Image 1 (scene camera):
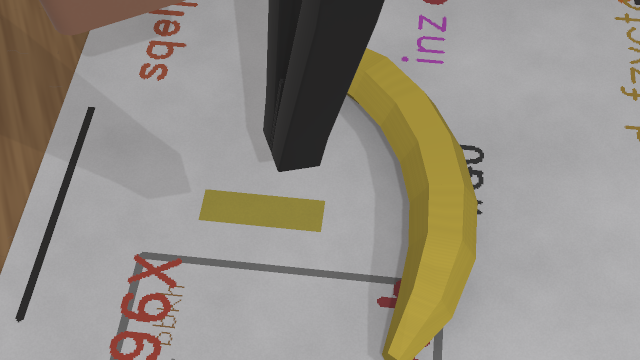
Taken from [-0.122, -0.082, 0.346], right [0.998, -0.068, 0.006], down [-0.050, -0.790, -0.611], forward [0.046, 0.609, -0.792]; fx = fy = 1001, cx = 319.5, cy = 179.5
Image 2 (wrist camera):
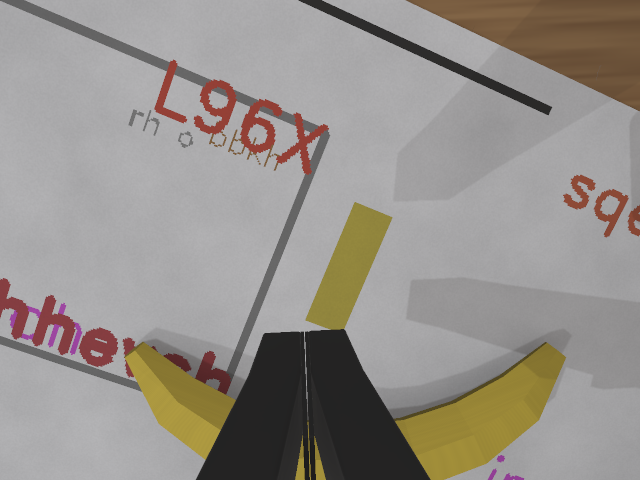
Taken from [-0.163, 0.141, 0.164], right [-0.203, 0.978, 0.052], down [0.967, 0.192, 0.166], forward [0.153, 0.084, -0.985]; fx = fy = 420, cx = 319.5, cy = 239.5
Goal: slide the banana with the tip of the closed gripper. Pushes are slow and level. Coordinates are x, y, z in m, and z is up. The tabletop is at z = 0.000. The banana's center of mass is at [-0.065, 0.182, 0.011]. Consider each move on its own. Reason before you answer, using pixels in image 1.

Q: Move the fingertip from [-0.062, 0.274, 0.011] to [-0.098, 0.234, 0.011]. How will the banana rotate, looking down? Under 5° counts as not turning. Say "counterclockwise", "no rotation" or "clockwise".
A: Center of mass: [408, 162]
Path: [389, 14] to [320, 77]
Looking along the push, its line passes 0.060 m right of the center of mass.
Pushing on the right turns it counterclockwise.
Answer: counterclockwise

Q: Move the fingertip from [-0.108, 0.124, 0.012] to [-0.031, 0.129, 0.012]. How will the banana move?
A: Center of mass: [408, 162]
Path: [315, 282] to [507, 261]
Looking along the push, its line passes 0.055 m right of the center of mass.
Pushing on the right turns it counterclockwise.
Answer: It slides, and turns counterclockwise by about 35° (seen from above).

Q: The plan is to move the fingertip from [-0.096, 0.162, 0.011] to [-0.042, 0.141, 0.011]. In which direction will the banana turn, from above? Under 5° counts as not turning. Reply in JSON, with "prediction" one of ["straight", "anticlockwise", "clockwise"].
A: Center of mass: [408, 162]
Path: [337, 202] to [476, 238]
Looking along the push, its line passes 0.030 m right of the center of mass.
Pushing on the right turns it counterclockwise.
Answer: {"prediction": "anticlockwise"}
